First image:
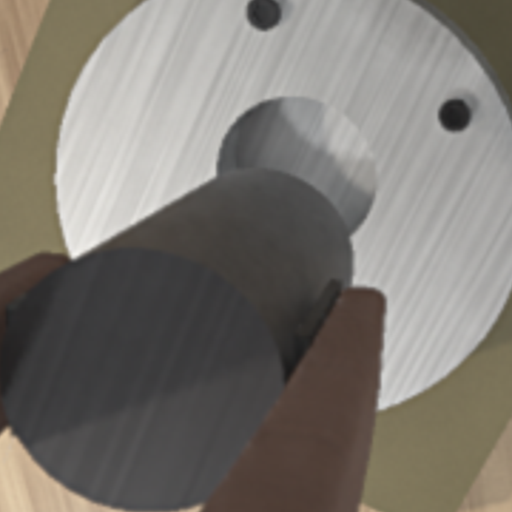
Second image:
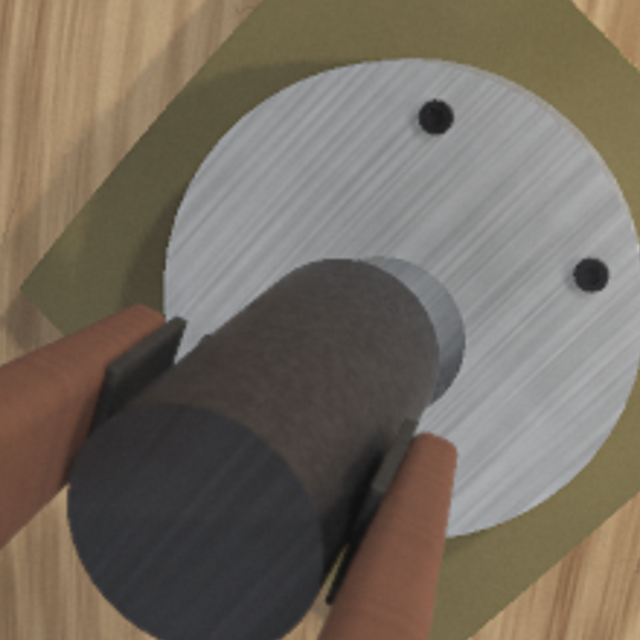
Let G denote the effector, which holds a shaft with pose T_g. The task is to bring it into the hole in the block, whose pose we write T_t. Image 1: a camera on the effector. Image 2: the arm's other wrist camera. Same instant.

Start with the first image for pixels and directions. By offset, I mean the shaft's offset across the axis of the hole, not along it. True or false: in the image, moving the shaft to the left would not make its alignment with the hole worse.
True
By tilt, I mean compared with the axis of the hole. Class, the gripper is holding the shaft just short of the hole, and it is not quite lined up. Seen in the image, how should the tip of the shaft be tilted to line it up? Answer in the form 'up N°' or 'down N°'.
up 3°
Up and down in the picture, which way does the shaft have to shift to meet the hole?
Up
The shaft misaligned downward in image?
Yes
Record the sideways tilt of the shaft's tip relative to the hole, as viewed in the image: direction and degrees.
Left, 2°
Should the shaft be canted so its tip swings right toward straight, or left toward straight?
Right
